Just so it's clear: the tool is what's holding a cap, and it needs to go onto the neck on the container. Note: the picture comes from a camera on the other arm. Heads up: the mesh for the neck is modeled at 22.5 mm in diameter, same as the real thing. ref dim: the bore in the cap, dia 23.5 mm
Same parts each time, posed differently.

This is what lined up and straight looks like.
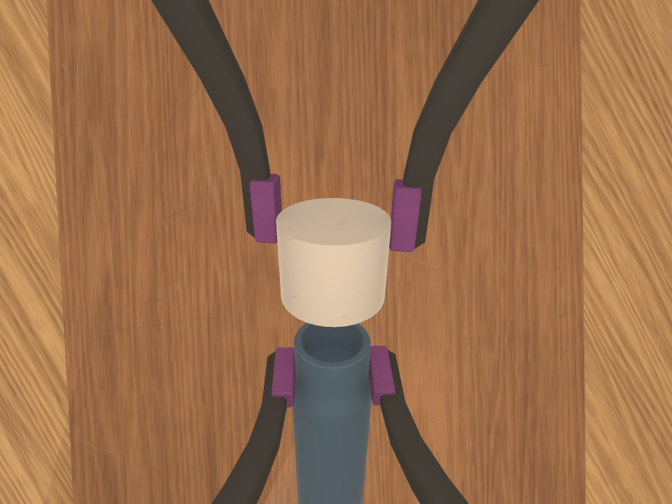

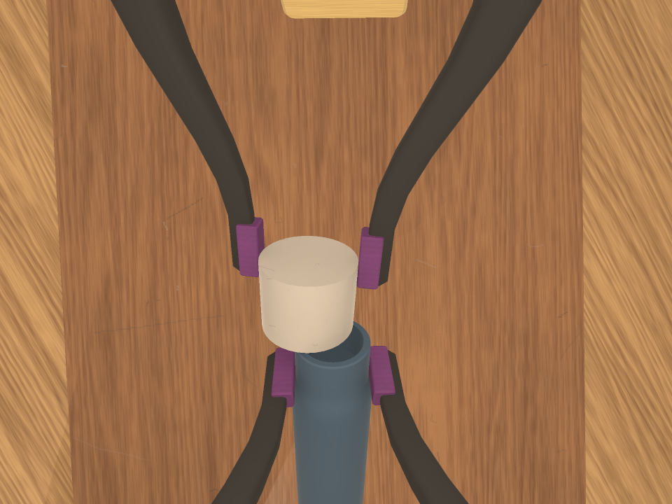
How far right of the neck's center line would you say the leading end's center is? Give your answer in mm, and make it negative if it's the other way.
-7.3
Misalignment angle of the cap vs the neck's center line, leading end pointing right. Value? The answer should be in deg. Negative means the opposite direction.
-2
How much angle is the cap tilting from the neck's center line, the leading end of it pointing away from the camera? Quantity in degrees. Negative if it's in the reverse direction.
0
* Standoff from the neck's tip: 0.6 mm

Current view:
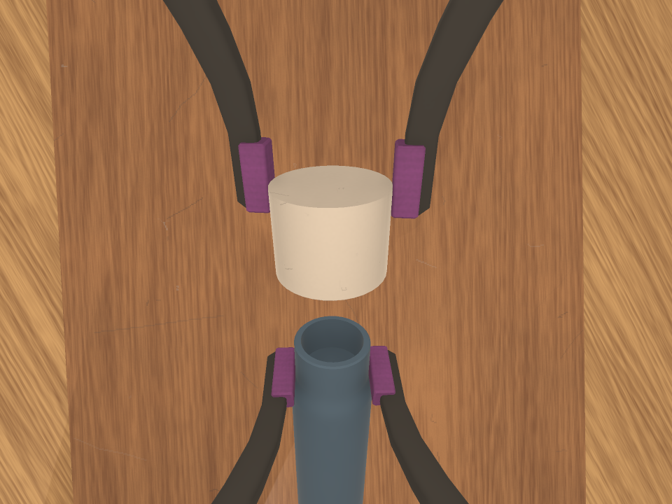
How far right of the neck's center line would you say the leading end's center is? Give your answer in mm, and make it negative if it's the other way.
-0.5
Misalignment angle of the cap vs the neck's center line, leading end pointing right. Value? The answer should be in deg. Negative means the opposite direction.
1
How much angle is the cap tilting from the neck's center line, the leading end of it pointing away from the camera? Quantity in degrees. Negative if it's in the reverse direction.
1
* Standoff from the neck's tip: 25.9 mm

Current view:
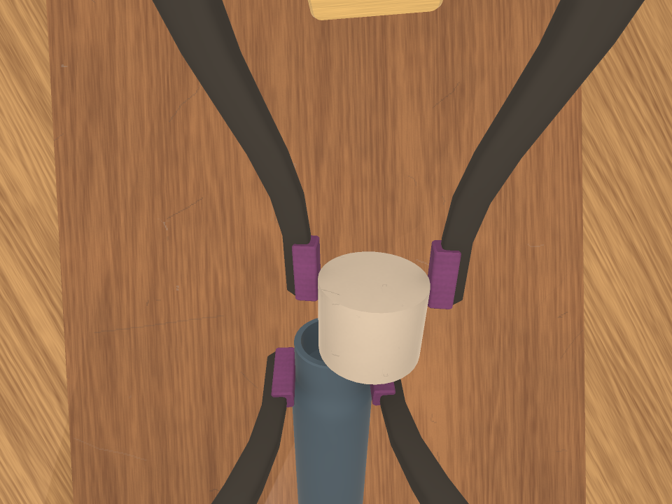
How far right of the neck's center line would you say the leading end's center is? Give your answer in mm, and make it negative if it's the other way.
10.5
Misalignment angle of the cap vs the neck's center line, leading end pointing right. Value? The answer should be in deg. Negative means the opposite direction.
0
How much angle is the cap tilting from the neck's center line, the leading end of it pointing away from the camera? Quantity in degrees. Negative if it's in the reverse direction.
0
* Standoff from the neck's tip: 1.7 mm

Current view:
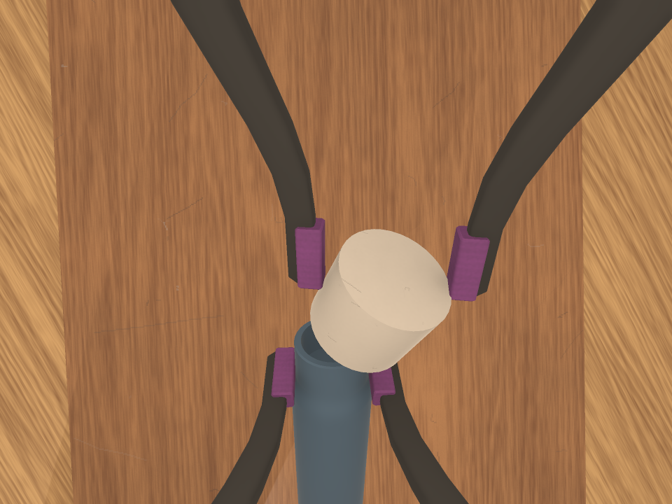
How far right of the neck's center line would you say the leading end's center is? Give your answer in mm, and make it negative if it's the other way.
7.5
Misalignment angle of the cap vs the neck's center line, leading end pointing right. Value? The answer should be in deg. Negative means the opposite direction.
-19
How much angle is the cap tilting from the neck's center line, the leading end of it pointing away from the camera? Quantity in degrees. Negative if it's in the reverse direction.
20
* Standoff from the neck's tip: 9.8 mm

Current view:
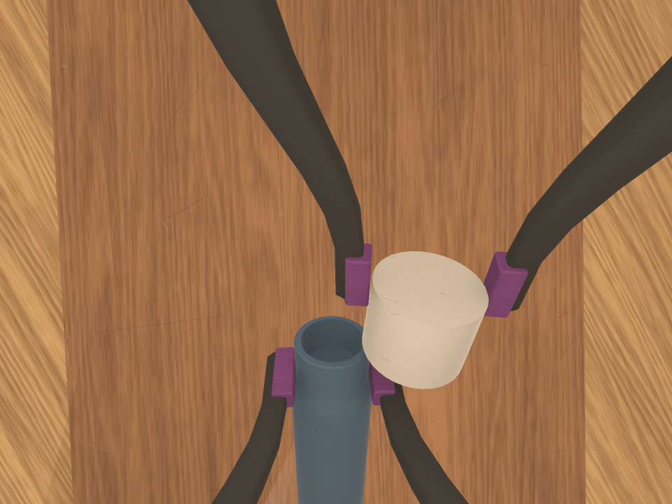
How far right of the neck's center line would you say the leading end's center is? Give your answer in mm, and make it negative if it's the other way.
22.7
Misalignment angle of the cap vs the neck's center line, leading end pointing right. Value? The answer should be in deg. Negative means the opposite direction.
-4
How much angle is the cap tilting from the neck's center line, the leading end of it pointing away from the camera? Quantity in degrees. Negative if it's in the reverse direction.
6
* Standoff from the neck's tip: 2.0 mm

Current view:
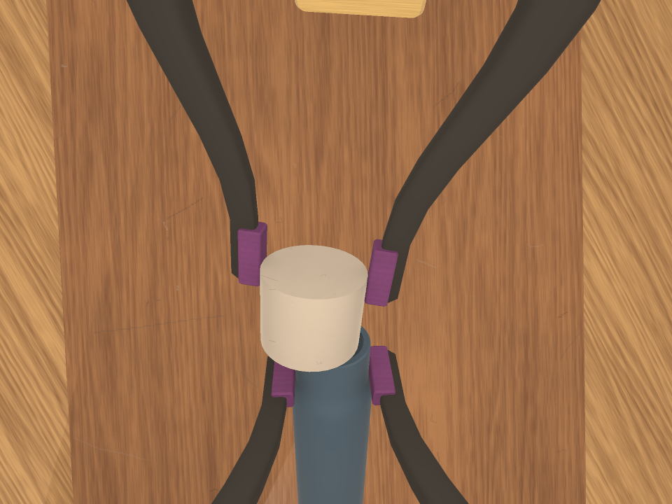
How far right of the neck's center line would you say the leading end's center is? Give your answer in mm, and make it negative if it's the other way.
-6.5
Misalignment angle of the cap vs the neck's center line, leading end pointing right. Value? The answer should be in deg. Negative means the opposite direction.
-4
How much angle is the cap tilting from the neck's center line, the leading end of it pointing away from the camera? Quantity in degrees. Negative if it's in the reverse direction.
-2
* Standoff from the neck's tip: 2.1 mm

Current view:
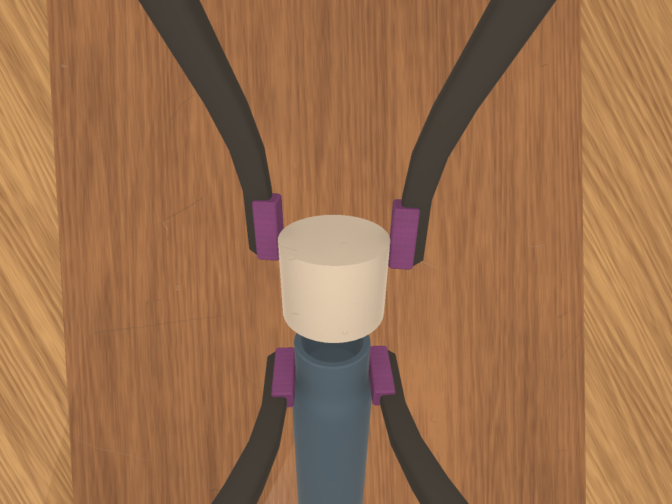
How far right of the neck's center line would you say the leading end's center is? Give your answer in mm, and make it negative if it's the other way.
0.2
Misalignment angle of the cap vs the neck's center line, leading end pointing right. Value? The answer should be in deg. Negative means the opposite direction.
0
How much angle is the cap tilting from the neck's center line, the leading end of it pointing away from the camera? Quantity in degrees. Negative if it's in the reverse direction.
0
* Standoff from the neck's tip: 11.1 mm
